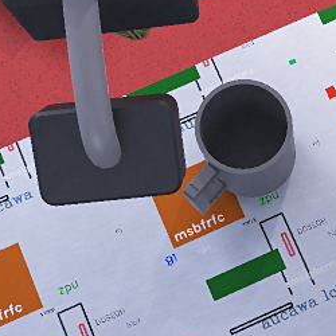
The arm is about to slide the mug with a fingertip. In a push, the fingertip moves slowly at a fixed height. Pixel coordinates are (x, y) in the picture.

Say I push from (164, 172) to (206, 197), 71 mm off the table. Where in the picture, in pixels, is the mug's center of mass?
(243, 149)

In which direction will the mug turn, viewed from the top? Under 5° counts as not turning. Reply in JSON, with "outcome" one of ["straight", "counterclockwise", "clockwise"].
{"outcome": "counterclockwise"}
